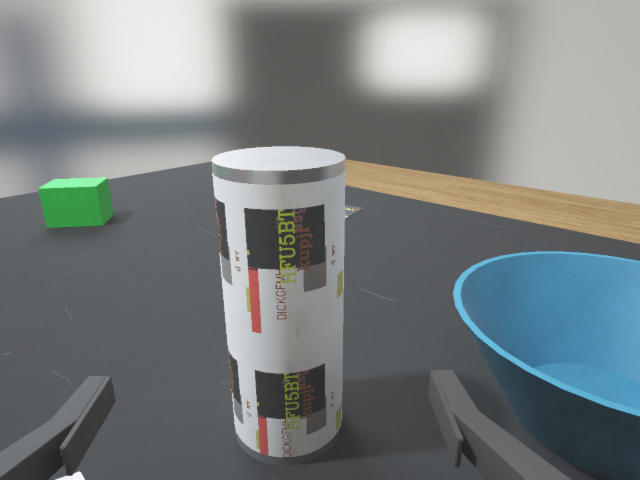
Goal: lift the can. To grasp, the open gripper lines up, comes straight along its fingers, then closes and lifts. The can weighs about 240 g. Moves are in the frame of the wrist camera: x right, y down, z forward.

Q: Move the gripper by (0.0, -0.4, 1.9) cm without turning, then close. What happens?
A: The fingers miss it, and close on air.

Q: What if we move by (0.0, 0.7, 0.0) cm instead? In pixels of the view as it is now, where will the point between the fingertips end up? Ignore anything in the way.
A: (272, 406)

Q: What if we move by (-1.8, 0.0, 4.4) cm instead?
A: (240, 353)
